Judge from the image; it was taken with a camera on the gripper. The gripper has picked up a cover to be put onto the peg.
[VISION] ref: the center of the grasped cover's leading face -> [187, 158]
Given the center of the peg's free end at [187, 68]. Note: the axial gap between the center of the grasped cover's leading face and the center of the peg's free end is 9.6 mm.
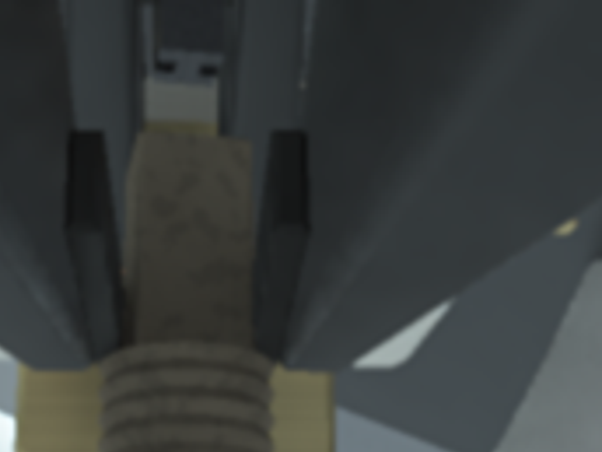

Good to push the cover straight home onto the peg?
Yes. It's lined up and straight, so guide it straight on.

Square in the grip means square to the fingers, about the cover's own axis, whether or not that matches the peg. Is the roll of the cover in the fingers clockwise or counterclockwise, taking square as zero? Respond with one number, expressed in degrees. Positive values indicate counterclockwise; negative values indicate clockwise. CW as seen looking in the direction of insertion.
-9

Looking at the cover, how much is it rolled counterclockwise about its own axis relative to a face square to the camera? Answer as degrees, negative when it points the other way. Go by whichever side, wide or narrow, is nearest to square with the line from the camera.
-9
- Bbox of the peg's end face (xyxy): [152, 49, 223, 87]
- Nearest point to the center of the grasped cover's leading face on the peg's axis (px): [187, 158]
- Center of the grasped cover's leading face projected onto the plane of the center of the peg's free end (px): [187, 69]
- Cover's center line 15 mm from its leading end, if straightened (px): [186, 314]
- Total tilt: 0°
